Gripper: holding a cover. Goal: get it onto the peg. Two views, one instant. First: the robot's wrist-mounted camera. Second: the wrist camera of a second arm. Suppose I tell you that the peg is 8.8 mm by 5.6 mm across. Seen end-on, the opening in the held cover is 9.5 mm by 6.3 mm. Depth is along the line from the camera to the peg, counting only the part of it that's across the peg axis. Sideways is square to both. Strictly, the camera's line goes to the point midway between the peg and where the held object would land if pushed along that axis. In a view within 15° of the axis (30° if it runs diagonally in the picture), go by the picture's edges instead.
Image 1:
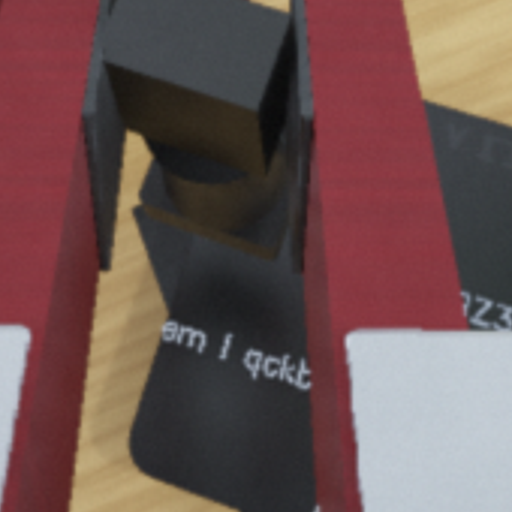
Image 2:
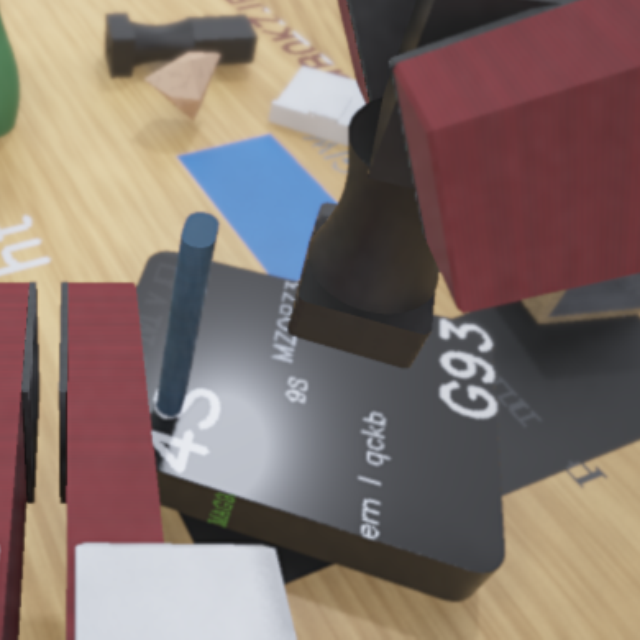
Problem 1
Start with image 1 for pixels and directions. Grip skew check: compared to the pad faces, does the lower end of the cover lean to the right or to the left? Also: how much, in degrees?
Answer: Right, 4°
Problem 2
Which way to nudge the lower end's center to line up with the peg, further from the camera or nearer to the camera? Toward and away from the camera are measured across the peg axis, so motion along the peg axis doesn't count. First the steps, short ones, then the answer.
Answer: Image 1: lower end at [229, 183], peg at [335, 52]
Image 2: lower end at [356, 299], peg at [200, 229]
Let g be the gap along the axis, d the offset away from image 1's camera, and s the offset to the right in image 1
s ≈ -12.9 mm
In image 1 it looks -21.6 mm out along the axis: 0.38 g + 0.92 d + 0.1 s = -21.6
In image 2 it looks -6.5 mm out along the axis: 0.74 g - 0.04 d + 0.67 s = -6.5
Solving: g = 1.7 mm, d = -22.8 mm
Answer: Further
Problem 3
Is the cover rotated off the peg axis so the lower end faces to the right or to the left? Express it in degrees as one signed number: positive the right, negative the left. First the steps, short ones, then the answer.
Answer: Lower end at [229, 183]
50 mm back along its center line: [194, 44]
If it were straight, that would be at [227, 54]
The difference has a component of 33.9 px to the left
At about 9.95 px/mm, that's 33.9 / 9.95 = 3.4 mm
Its top leans asin(3.4 / 50) = 4° that way, so its lower end points to the right
Answer: 4
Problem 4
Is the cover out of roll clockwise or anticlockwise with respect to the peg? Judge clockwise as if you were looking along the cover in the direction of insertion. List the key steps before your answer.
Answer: Across its lower end, its midline runs from [165, 161] to [295, 206]
Matched to the peg, that would run from [164, 163] to [295, 203]
So it's rolled about 2° clockwise
Answer: Clockwise
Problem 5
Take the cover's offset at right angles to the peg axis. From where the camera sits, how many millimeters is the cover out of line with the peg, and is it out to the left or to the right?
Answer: 12.9 mm, to the left
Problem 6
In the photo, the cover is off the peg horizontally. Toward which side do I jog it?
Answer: The right side
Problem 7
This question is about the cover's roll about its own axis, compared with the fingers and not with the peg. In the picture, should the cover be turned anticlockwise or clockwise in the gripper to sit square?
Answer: anticlockwise
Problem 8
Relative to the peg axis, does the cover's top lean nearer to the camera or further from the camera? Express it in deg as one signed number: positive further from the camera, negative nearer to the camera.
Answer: 1
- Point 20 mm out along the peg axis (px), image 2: [217, 128]
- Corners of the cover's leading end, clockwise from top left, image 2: [309, 237], [422, 266], [410, 372], [285, 335]
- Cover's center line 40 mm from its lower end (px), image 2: [457, 64]
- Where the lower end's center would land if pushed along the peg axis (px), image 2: [352, 308]
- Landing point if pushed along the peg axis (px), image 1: [229, 186]
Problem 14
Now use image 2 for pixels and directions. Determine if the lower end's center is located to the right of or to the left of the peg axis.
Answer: Right
